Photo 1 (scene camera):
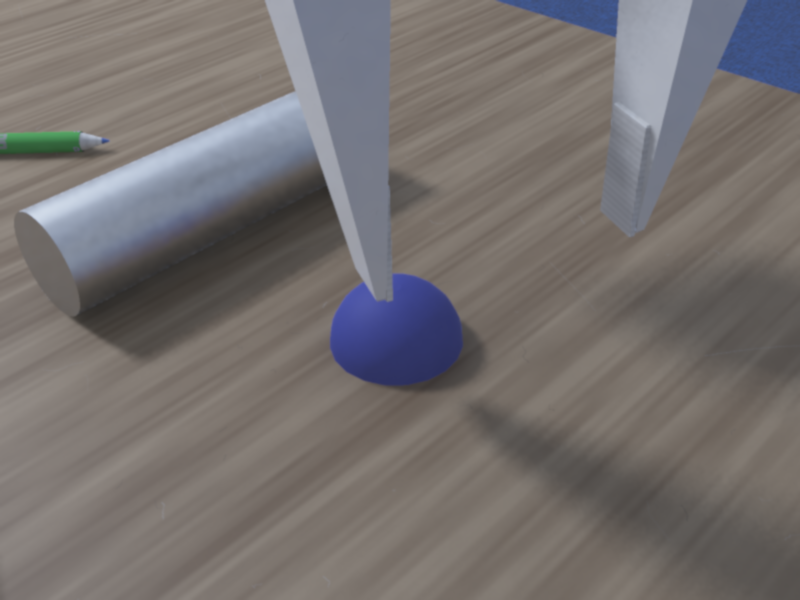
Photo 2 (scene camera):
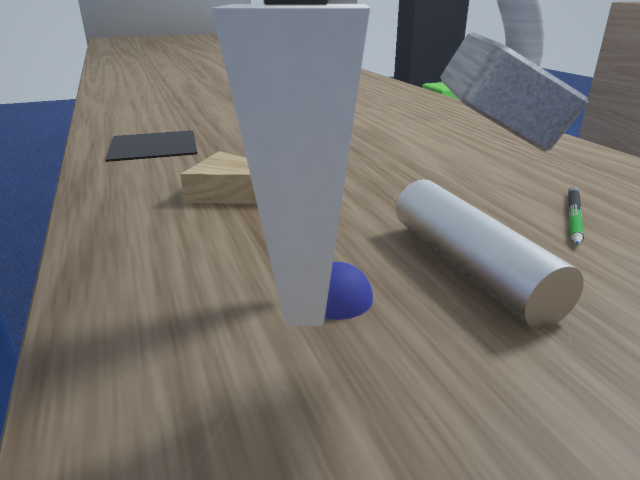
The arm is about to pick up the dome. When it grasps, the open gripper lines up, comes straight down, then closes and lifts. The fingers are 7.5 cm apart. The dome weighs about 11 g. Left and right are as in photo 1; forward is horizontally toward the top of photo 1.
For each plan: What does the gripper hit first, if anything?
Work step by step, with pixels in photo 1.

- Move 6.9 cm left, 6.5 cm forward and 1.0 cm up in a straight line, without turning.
Path of the gripper's tip: (502, 253) to (282, 122)
Height above the table: 3.3 cm to 4.4 cm
Nothing is in the way.
Answer: Nothing
